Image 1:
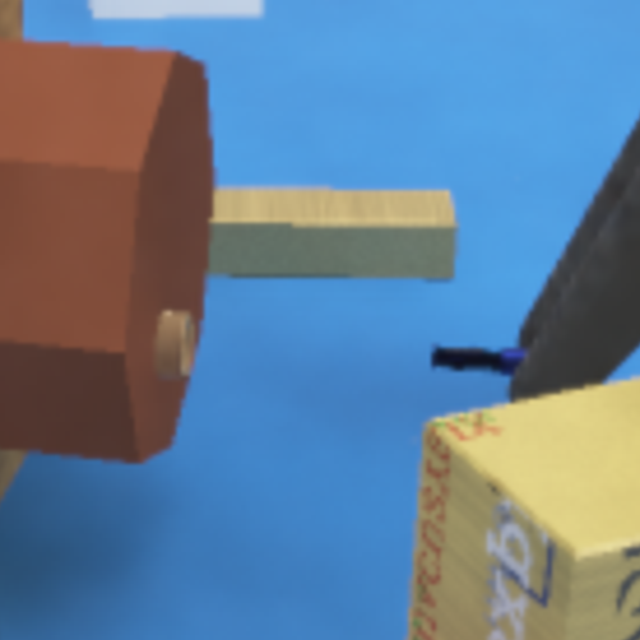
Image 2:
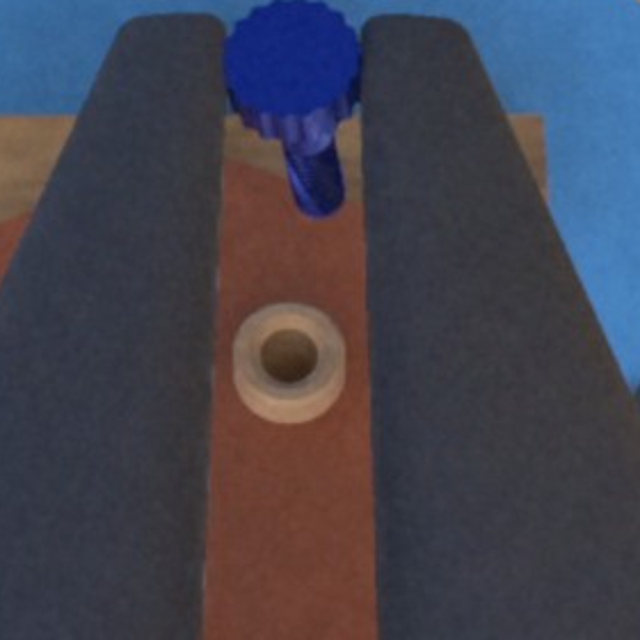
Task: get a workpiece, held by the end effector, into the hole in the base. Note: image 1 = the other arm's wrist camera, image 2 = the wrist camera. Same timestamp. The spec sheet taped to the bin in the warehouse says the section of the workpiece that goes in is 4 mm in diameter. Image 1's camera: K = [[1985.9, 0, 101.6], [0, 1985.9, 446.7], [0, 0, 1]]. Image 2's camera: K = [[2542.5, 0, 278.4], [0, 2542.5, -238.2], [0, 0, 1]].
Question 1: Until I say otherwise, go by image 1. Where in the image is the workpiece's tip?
(432, 357)
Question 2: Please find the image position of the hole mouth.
(187, 346)
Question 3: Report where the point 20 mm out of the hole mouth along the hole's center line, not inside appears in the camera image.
(322, 360)
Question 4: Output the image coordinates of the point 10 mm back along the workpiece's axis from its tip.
(504, 361)
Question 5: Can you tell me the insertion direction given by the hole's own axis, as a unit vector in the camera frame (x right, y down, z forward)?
[-0.97, -0.11, 0.21]
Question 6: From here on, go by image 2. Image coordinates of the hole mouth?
(288, 351)
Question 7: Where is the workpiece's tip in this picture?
(319, 195)
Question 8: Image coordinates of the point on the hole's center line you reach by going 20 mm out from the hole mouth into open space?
(284, 246)
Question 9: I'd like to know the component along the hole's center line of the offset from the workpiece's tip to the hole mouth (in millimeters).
35.9 mm
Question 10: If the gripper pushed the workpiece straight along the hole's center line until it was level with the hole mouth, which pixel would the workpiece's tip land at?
(322, 392)
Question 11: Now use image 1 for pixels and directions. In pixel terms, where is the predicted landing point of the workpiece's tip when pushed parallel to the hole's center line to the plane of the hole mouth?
(184, 332)
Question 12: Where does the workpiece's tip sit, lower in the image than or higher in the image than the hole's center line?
higher
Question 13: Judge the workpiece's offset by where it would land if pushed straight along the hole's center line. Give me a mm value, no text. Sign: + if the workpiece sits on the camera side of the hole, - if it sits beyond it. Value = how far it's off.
4.2
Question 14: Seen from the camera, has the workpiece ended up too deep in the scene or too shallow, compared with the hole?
Too shallow
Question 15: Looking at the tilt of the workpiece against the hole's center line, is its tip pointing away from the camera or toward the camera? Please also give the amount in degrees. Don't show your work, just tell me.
toward, 4.8°
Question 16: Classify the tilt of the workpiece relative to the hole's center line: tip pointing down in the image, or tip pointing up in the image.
down
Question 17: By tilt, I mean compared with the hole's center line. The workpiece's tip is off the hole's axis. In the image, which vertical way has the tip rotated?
Down
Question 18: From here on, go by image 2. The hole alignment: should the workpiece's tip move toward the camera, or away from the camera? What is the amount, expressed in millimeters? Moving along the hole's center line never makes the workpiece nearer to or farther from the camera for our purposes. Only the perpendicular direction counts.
away, 3.8 mm
